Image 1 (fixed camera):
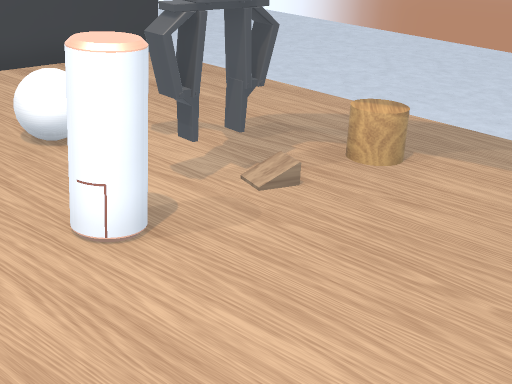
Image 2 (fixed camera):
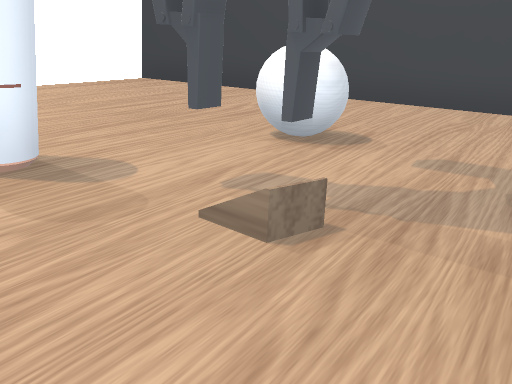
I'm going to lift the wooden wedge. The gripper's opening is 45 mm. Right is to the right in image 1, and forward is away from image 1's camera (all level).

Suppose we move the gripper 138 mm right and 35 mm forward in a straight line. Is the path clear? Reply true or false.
false
